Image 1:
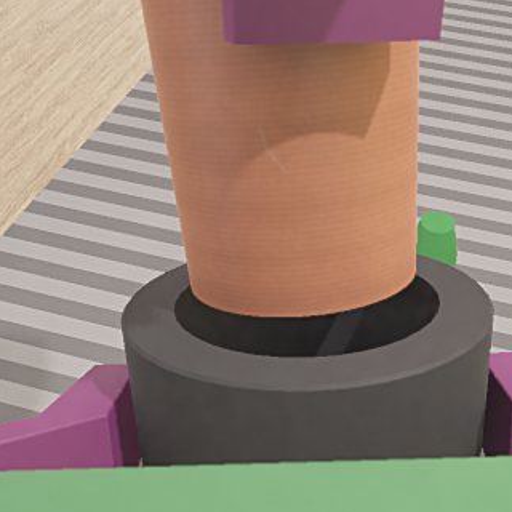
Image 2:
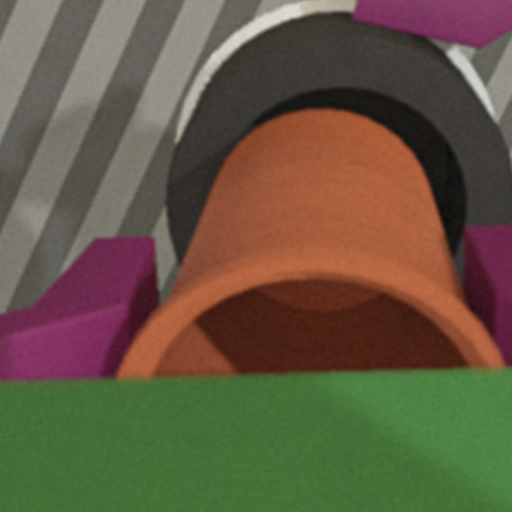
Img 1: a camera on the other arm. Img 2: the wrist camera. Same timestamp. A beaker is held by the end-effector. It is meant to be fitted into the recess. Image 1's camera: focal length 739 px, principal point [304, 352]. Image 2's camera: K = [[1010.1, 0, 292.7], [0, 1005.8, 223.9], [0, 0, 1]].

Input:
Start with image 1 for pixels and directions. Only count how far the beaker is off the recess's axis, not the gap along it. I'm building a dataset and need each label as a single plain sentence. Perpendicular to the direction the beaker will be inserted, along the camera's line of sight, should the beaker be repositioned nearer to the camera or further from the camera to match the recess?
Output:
It should be repositioned nearer to the camera.
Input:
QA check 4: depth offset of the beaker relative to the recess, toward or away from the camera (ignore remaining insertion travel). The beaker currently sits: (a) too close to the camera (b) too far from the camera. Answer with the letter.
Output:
b
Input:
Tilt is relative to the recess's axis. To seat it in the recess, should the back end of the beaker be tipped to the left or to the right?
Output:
right
